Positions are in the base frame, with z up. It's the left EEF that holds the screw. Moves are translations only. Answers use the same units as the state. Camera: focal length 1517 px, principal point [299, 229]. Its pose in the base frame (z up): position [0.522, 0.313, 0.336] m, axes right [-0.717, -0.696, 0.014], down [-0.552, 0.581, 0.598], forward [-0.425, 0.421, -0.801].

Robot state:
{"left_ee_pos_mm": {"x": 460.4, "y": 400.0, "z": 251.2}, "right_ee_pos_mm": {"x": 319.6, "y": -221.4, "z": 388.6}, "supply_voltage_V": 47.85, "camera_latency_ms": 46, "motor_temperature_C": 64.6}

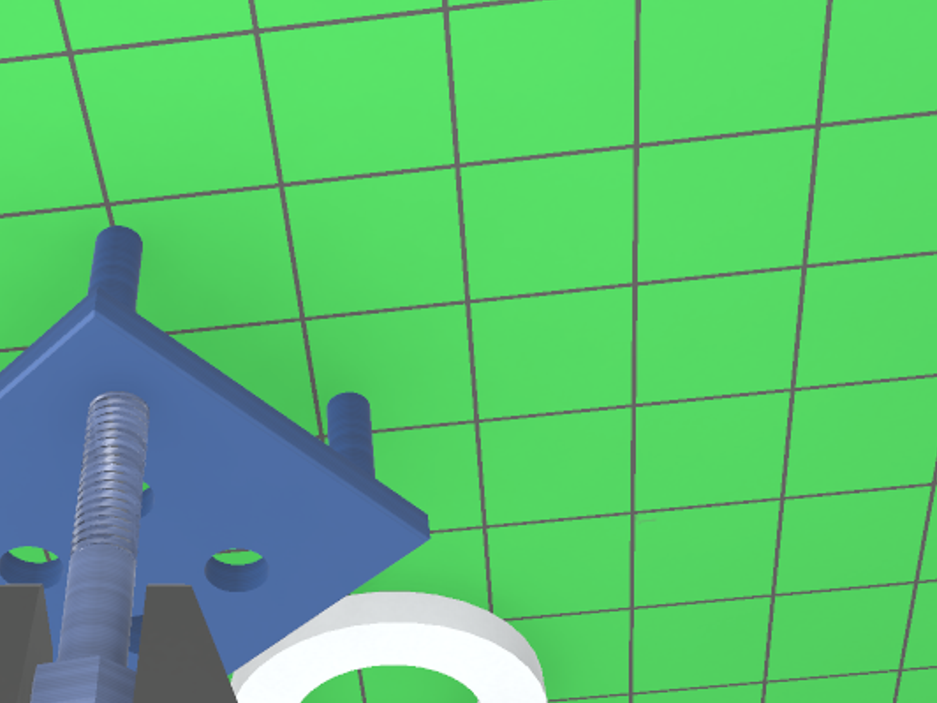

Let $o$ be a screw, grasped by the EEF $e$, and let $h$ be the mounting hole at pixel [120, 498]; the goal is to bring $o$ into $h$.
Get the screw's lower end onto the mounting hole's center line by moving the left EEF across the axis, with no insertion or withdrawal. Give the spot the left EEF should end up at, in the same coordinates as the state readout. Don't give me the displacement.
{"x": 452.0, "y": 409.8, "z": 251.2}
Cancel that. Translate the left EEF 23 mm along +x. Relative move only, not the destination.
{"x": 23.0, "y": 0.0, "z": 0.0}
